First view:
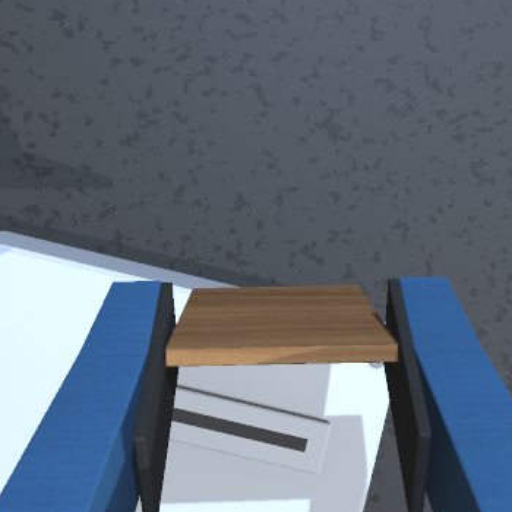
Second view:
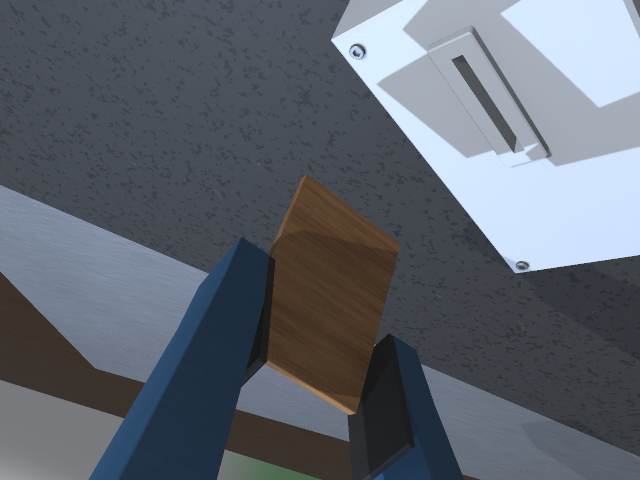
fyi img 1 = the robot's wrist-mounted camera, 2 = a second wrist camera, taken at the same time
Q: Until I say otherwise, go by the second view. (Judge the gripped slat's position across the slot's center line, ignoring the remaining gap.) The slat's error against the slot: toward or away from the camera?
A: Away
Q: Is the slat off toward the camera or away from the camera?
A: away from the camera
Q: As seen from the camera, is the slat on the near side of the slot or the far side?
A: far
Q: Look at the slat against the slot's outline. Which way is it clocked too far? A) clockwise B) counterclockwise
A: B
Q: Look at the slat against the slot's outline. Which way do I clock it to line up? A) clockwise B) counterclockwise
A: A
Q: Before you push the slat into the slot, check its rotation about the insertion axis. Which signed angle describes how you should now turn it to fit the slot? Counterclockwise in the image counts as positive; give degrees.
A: -14°
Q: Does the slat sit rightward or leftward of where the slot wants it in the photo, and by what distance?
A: Leftward, 26.6 mm
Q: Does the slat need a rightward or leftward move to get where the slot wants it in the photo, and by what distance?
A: Rightward, 26.6 mm
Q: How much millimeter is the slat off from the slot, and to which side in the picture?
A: 26.6 mm to the left
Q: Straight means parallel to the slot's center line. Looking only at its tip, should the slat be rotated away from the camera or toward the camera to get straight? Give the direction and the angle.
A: Toward the camera, 4°
